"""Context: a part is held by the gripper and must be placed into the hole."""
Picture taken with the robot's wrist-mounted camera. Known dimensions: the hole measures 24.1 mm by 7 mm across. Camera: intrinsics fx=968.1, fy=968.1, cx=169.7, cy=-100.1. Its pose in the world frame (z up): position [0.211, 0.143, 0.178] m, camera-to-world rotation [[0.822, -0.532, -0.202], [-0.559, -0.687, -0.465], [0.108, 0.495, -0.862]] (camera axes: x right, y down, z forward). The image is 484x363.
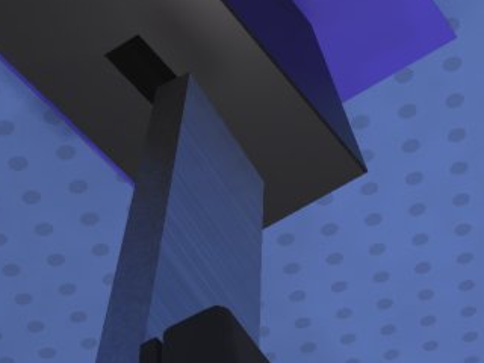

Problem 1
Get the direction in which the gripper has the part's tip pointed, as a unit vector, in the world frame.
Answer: [0.09, -0.25, -0.96]
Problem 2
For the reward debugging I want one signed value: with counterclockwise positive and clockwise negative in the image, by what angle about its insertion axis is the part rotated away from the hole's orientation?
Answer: -3°
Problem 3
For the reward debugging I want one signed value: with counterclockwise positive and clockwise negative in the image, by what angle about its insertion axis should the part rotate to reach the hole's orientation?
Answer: 3°
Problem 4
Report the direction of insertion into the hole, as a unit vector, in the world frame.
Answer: [0.00, 0.00, -1.00]
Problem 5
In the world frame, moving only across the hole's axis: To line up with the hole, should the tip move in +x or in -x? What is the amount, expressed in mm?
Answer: -x, 5.5 mm
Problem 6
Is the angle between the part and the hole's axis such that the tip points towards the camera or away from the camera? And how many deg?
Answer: away, 11°
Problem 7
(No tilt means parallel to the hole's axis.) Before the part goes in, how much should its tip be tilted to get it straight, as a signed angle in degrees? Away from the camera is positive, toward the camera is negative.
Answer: -11°
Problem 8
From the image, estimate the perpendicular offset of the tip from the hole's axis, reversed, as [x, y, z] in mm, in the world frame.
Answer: [-5.5, 3.8, 0.0]
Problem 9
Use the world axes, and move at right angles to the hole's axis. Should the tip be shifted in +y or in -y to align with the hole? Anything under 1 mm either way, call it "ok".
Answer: +y
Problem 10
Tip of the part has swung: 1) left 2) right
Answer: 2
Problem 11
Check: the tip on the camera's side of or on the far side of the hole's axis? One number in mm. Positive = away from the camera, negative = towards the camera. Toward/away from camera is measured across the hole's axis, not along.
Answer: 1.0
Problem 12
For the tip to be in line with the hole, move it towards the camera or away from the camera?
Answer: towards
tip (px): (211, 134)
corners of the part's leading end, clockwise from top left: (156, 86), (190, 70), (263, 181), (230, 195)
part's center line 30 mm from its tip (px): (195, 265)
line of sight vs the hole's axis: 41°
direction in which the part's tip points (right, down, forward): [0.11, -0.36, 0.93]
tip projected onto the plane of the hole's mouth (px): (200, 85)
